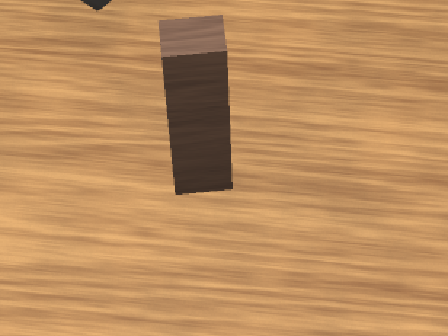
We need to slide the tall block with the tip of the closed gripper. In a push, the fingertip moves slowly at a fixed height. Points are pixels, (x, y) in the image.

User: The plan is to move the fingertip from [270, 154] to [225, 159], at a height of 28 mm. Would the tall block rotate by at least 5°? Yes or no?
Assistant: Yes
